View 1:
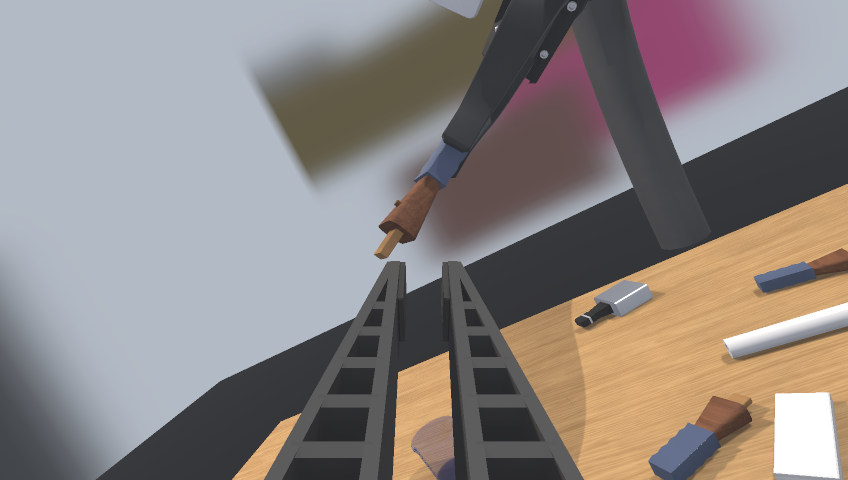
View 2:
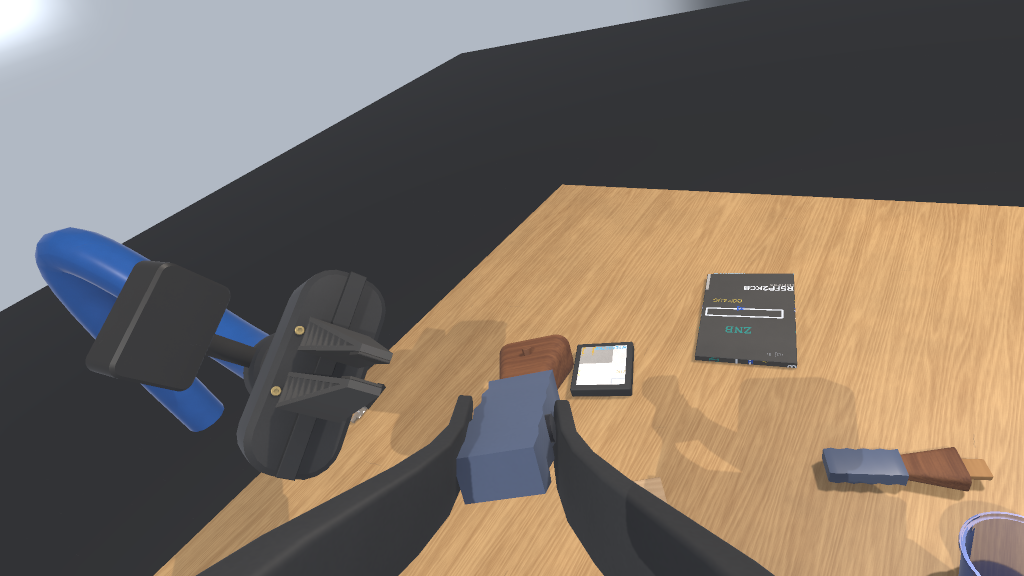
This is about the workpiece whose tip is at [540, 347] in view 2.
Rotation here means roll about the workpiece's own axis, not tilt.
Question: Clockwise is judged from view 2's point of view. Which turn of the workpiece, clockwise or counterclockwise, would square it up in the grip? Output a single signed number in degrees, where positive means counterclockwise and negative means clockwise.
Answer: -17

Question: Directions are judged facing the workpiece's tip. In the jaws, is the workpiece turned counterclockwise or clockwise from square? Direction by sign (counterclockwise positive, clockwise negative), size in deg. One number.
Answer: -17
